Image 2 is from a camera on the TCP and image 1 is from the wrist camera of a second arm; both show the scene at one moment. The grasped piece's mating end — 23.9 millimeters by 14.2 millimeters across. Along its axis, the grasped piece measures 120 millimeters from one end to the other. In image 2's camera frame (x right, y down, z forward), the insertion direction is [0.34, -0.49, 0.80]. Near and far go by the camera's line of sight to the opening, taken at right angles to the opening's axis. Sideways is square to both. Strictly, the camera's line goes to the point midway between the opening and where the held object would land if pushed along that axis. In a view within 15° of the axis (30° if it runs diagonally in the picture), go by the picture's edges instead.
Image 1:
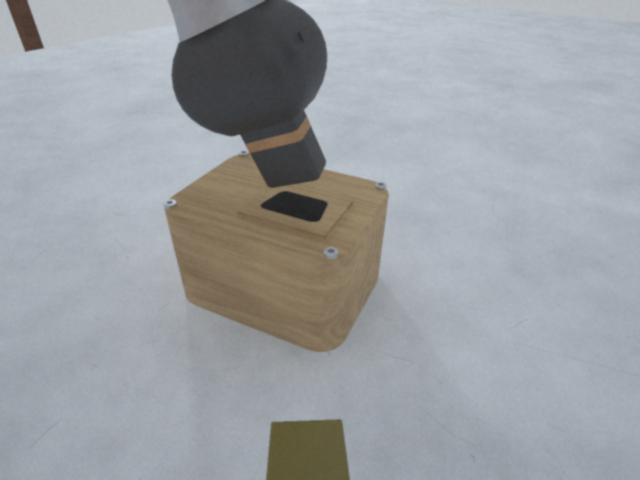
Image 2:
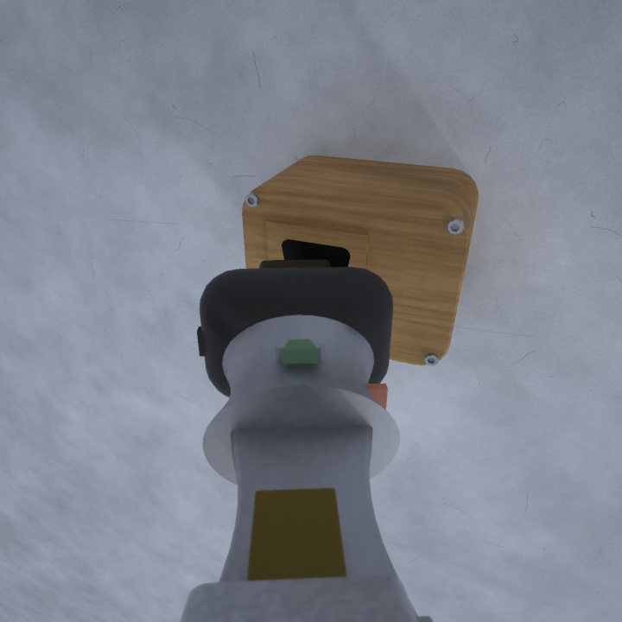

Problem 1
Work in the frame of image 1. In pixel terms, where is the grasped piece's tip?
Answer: (299, 175)
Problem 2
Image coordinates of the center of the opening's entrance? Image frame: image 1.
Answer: (296, 205)
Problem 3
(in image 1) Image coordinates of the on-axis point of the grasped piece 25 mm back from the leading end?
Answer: (270, 114)
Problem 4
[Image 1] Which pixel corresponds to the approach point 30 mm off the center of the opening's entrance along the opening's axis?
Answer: (294, 134)
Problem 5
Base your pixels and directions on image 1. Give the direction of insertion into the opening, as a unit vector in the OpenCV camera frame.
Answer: [-0.01, 0.80, 0.60]
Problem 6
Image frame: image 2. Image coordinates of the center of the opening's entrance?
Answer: (315, 264)
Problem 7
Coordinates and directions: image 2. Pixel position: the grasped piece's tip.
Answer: (295, 278)
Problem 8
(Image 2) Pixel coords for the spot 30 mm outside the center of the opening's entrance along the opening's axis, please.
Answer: (283, 303)
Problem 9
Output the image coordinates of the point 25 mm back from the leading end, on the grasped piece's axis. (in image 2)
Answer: (296, 308)
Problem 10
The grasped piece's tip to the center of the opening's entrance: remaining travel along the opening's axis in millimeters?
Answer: 14 mm
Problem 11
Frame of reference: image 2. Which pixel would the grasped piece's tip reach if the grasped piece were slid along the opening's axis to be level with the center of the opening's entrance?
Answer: (309, 261)
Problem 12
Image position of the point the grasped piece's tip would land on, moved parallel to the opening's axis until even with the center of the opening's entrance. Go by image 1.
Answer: (300, 207)
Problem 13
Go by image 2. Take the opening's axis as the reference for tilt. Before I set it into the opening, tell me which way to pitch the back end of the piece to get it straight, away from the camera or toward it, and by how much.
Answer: Away from the camera by 19°
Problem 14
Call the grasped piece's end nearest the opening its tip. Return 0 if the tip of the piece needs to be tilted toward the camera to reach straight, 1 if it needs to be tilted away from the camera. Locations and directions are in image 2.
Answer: 0
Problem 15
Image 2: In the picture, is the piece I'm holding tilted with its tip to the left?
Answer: Yes
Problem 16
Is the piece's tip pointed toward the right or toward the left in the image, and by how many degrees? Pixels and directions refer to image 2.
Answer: Toward the left, 14°
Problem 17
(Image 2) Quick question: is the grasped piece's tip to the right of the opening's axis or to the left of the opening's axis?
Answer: left
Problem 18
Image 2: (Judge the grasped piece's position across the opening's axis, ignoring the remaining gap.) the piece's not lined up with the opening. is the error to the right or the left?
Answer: to the left
